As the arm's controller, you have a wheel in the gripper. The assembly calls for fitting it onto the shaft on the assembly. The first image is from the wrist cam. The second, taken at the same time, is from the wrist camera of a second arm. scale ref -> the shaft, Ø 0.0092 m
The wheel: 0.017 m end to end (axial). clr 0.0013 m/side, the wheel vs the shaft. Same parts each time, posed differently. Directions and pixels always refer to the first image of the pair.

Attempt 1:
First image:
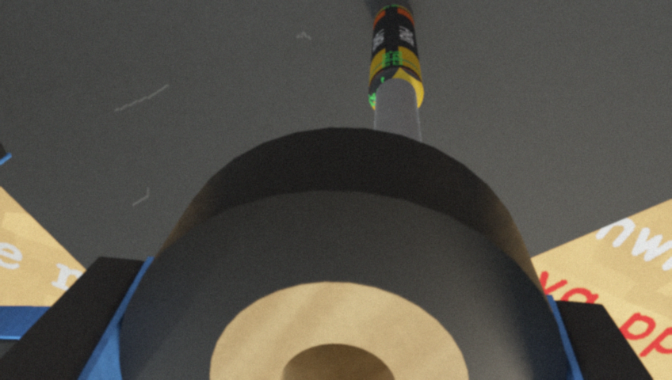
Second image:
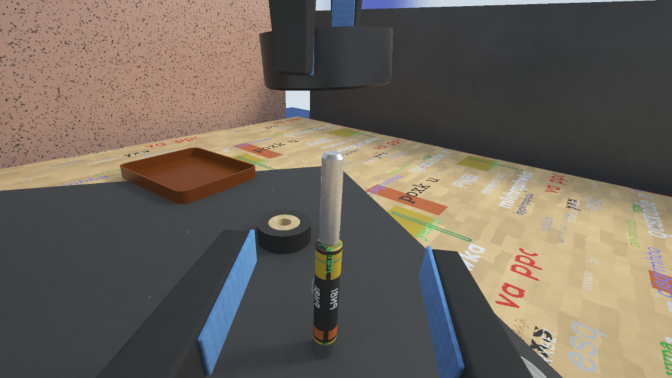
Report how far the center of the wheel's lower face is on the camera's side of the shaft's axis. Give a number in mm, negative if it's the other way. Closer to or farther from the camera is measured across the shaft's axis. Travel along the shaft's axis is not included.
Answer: 1

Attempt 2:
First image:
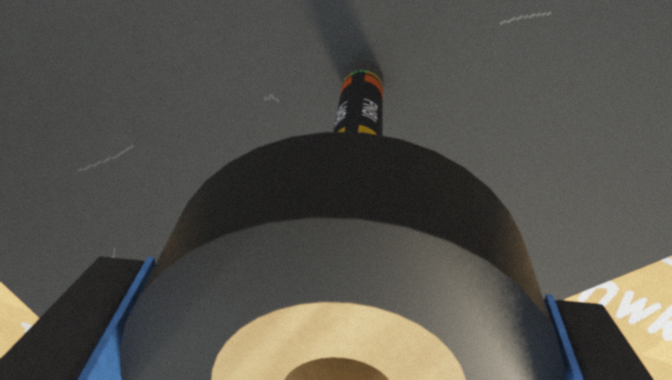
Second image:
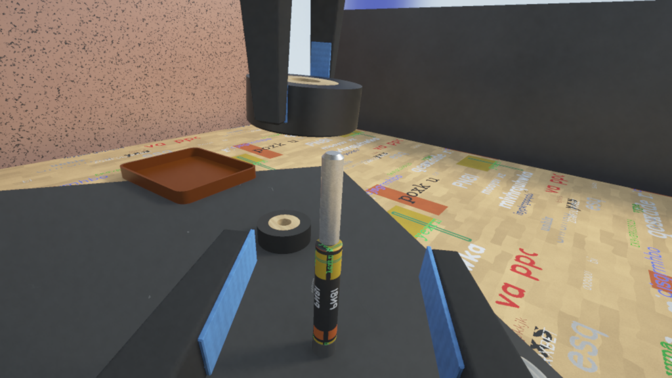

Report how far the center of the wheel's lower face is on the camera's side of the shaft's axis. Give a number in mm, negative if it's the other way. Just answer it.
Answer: 14
